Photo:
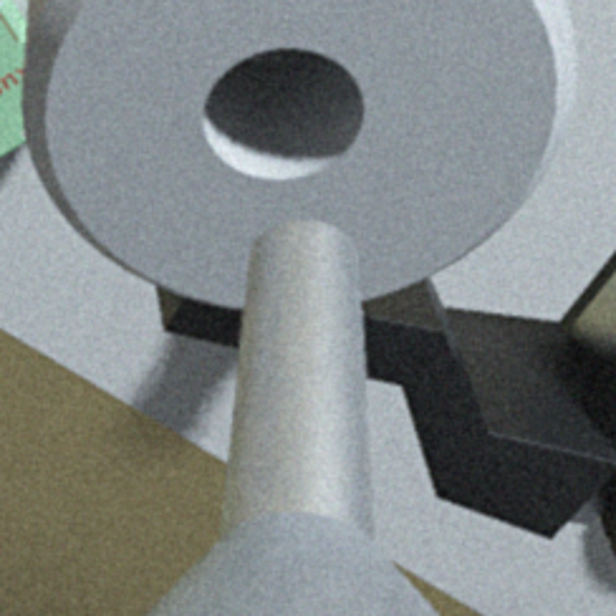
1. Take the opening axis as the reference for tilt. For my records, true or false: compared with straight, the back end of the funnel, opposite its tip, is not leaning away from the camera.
False
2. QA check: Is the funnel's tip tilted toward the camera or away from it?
The tip is tilted 6.0° toward the camera.
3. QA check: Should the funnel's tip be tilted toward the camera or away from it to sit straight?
The tip should be tilted 6.0° away from the camera.
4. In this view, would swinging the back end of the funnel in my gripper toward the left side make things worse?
Yes
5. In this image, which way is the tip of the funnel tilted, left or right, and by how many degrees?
Right, 6.9 degrees
